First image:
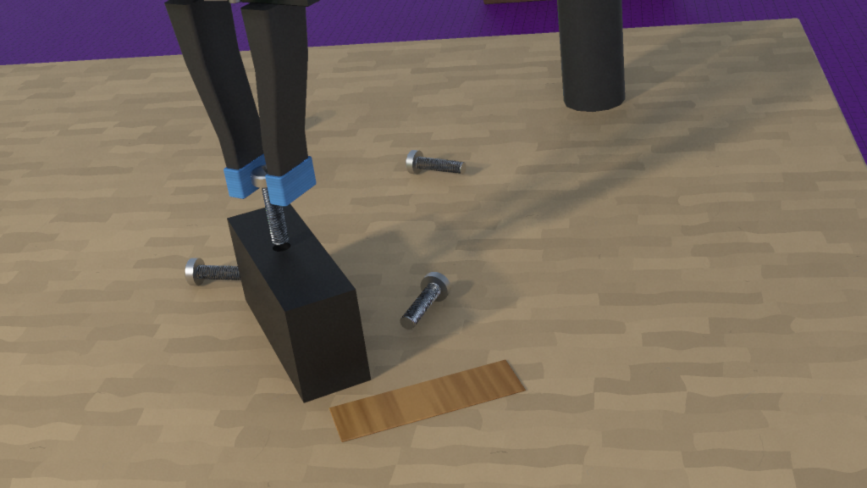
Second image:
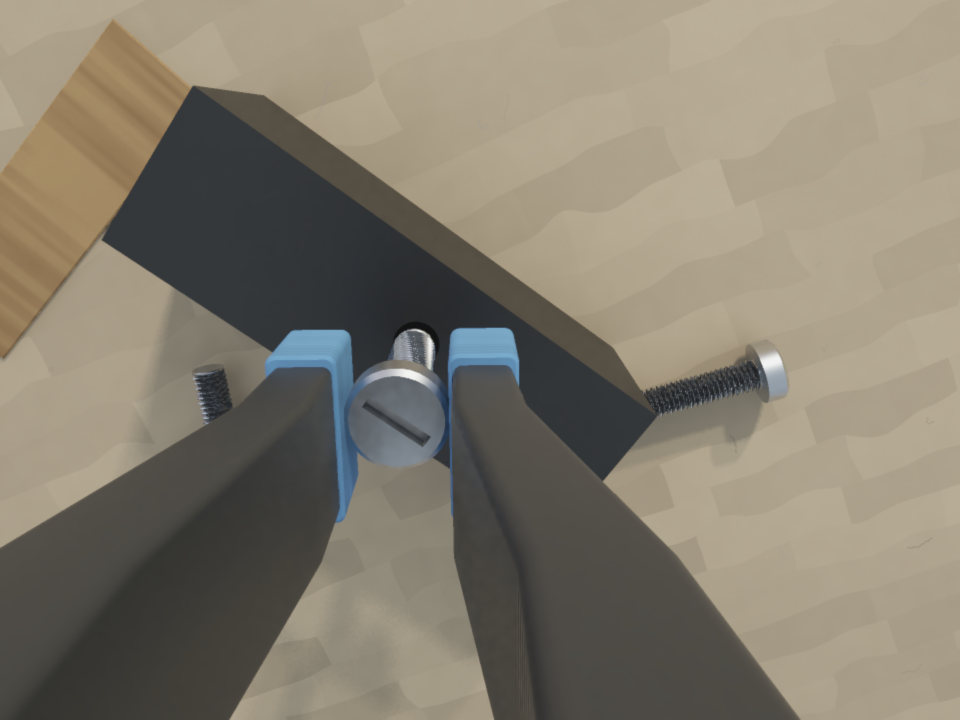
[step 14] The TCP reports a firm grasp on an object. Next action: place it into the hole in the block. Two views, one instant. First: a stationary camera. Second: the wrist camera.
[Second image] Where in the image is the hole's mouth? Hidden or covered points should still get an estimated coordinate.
(416, 344)
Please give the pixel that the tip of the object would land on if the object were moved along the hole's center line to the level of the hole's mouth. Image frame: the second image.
(415, 344)
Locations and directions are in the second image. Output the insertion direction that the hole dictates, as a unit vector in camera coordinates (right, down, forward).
[-0.01, -0.29, 0.96]
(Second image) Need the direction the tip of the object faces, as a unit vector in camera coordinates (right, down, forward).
[-0.01, -0.29, 0.96]
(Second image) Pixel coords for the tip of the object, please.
(414, 348)
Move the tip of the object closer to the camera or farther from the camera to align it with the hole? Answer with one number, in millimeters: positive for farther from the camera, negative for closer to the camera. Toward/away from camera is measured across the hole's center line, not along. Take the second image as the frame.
0.0
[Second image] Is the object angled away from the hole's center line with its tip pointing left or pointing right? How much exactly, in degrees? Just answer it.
0°
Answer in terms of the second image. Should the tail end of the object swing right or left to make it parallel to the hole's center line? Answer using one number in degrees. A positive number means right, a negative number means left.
0
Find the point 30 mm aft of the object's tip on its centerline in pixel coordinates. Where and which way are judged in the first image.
(269, 184)
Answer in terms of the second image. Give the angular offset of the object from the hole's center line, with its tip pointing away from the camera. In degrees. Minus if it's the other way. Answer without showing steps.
0
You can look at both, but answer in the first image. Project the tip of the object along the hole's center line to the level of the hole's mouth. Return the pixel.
(281, 246)
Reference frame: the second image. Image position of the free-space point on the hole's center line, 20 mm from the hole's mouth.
(408, 376)
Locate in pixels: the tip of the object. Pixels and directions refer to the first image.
(280, 241)
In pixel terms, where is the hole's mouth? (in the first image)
(281, 246)
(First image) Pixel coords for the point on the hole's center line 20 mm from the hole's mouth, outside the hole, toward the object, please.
(274, 209)
